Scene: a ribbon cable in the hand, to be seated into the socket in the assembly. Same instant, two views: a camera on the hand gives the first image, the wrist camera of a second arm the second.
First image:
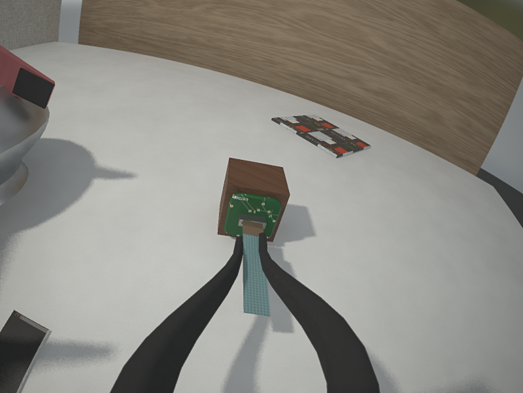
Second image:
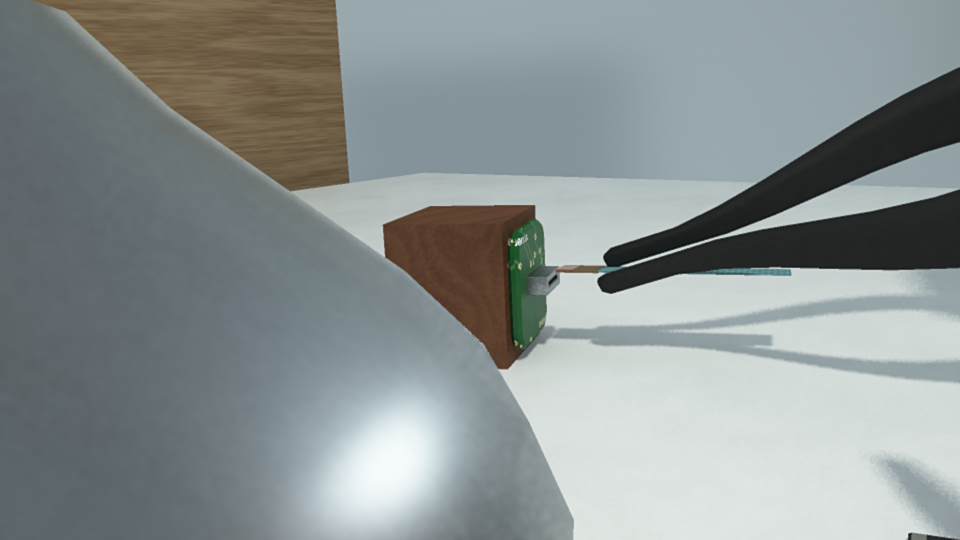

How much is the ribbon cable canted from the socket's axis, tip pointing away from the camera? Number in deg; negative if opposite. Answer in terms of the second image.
1
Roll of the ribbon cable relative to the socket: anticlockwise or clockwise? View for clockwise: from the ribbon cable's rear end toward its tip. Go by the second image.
clockwise
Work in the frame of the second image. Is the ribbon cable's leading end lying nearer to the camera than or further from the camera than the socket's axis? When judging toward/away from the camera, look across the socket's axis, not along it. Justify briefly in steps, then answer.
The second image: tip at (560,268), socket at (553,280)
The first image: tip at (252,222), socket at (252,224)
Let g be the gap along the axis, d the offset away from the second image's camera, and s the offset downward in the second image
s ≈ -2.8 mm
In the second image it looks 1.5 mm out along the axis: 0.98 g + 0.22 d = 1.5
In the first image it looks 0.3 mm across the axis (right is positive): 0.89 d - 0.46 s = 0.3
Solving: g = 1.8 mm, d = -1.1 mm
So: nearer
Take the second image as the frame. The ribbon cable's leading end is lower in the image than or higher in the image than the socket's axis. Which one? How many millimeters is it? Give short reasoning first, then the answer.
Tip at (560,268), socket at (553,280)
Gap along the axis ≈ 1.8 mm
Pushed straight in, it lands at (552,268)
Its miss has a component of 11.7 px toward the top of the picture
Scale that way ≈ 4.16 px/mm
Offset = 11.7 / 4.16 = 2.8 mm
So: 2.8 mm higher
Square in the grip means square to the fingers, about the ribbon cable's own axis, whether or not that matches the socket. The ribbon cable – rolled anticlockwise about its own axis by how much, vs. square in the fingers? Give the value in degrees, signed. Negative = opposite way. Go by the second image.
-29
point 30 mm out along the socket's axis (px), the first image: (255,269)
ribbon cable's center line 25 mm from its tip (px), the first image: (254,259)
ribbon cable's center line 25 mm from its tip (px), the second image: (666,270)
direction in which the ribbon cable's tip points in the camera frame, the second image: [-0.95, -0.02, 0.30]
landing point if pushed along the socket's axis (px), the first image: (252,219)
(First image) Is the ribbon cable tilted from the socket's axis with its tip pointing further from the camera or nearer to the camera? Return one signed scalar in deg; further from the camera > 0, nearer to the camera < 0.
0
